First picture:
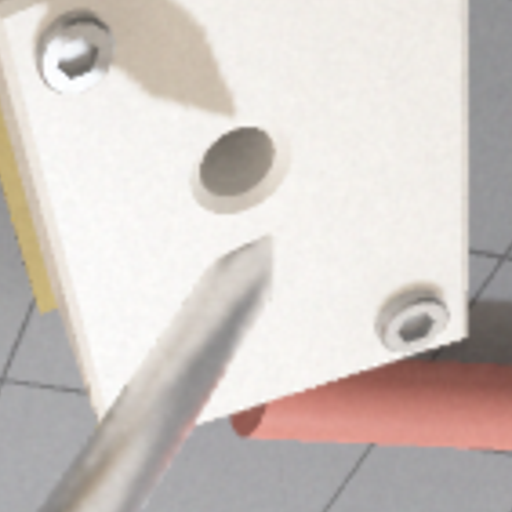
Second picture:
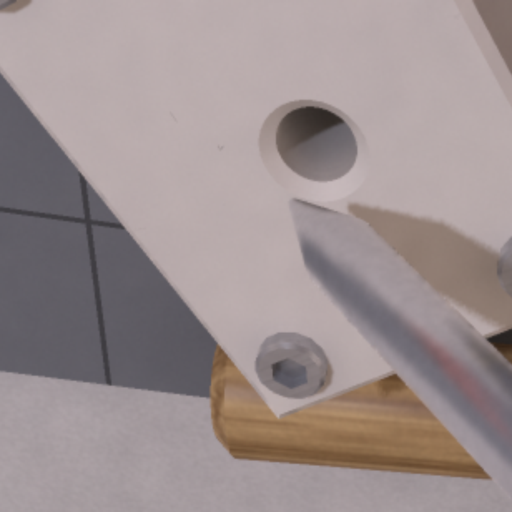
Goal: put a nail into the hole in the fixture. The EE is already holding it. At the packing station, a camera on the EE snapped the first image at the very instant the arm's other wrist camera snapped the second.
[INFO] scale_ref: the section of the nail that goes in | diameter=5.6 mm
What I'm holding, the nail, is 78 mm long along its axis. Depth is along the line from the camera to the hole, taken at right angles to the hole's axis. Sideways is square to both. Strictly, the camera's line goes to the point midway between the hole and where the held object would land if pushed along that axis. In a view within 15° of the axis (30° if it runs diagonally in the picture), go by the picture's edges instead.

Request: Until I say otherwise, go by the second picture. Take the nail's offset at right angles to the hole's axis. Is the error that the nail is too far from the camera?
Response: No
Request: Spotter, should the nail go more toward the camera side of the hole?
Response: No
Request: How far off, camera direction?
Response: 1.2 mm too close to the camera.
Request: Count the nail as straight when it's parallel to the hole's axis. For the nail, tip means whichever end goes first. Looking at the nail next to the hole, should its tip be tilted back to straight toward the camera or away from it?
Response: Its tip should be tilted back toward the camera.
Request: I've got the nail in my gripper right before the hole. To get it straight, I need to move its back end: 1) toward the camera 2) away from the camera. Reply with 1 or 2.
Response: 2
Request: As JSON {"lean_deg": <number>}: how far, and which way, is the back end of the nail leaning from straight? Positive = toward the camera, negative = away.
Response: {"lean_deg": 16.1}
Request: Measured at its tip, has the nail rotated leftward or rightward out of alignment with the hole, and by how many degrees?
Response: Leftward, 29.1°
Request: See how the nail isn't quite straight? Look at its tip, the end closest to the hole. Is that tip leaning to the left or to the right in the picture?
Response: Left
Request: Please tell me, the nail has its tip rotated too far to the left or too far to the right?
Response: Too far to the left.
